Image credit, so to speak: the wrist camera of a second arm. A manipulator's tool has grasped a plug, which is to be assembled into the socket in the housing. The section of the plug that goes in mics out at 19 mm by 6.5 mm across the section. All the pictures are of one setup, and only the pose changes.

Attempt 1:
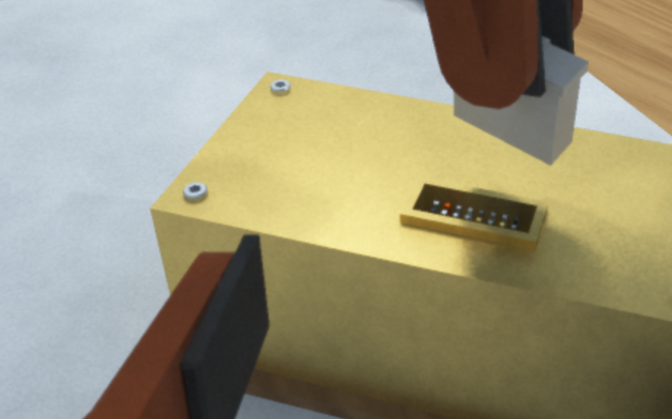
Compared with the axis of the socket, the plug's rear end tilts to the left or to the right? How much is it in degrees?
1° left

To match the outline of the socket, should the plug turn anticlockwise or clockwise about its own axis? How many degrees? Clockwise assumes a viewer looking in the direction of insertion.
21° anticlockwise

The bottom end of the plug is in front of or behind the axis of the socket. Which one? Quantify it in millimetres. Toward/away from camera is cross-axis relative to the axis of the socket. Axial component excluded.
7 mm behind

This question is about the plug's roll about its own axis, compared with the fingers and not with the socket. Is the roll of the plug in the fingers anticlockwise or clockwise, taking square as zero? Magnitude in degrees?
9° clockwise

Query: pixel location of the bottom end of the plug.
(512, 130)

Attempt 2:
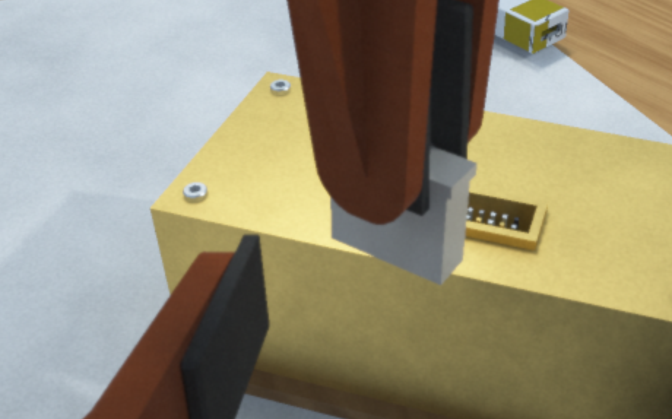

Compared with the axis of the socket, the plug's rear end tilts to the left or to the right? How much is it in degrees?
2° right

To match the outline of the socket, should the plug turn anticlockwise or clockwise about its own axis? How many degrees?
14° anticlockwise

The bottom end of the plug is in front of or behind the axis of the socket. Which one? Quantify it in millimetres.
16 mm in front

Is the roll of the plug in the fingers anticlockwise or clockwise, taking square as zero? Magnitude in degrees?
0°

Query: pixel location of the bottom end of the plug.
(396, 251)

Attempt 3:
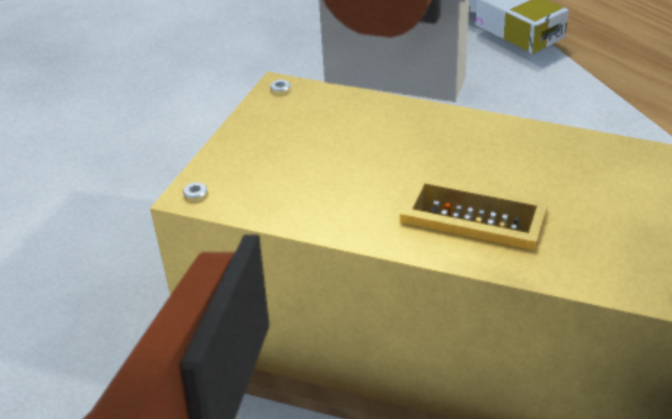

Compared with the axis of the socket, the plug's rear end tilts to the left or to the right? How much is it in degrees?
0°

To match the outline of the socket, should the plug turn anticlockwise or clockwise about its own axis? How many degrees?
3° clockwise

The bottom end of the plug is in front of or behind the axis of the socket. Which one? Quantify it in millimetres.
5 mm in front

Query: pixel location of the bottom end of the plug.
(395, 81)

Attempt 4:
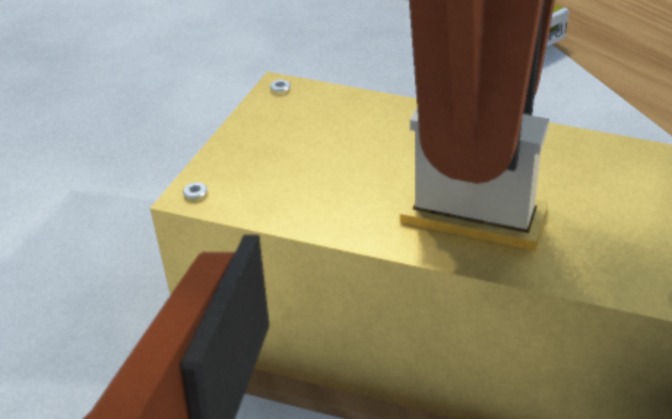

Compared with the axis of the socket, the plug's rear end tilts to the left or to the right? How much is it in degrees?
0°

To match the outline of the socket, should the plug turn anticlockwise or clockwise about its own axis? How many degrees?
0°

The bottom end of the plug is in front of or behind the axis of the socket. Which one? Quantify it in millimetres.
0 mm

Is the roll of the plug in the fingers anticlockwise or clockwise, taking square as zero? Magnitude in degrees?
0°

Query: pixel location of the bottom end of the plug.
(475, 206)

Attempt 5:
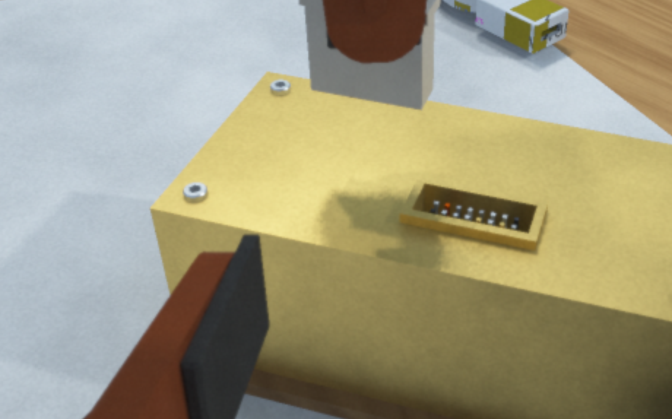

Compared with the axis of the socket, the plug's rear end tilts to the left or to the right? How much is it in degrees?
0°

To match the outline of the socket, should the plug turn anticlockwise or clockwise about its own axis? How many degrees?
0°

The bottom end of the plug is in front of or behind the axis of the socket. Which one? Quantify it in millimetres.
11 mm behind

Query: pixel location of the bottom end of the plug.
(372, 91)
